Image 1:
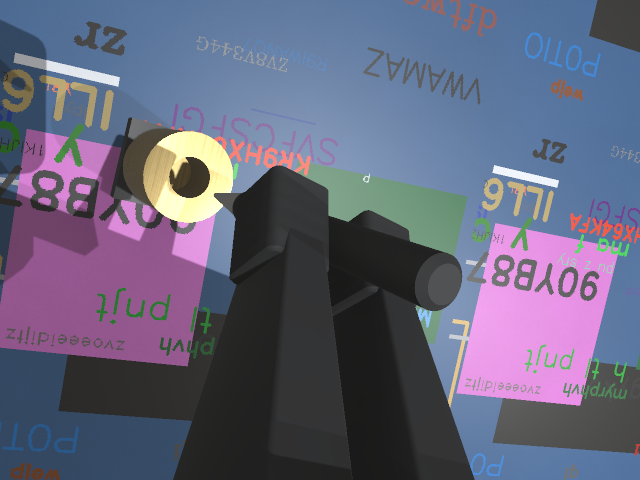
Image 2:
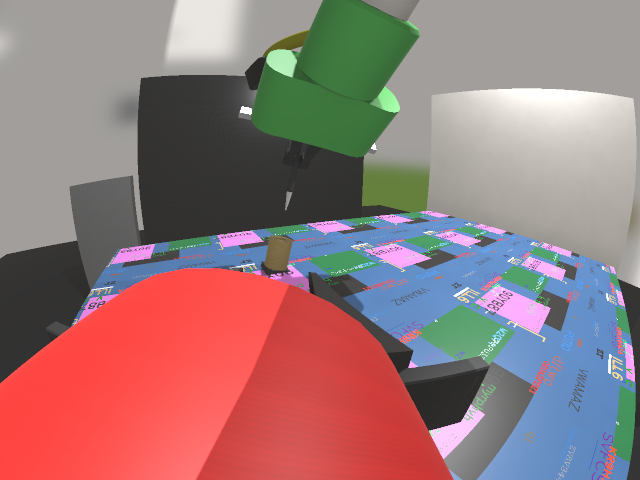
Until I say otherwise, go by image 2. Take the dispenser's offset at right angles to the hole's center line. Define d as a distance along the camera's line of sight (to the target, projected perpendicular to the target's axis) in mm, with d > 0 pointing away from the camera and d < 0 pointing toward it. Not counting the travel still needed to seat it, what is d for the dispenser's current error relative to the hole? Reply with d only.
-2.4
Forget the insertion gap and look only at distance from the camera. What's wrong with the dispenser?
Too close to the camera.
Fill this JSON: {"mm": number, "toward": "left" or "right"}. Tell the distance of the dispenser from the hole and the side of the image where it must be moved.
{"mm": 1.6, "toward": "right"}
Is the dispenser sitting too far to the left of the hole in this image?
Yes
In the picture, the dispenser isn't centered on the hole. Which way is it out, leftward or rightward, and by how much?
Leftward, 1.6 mm
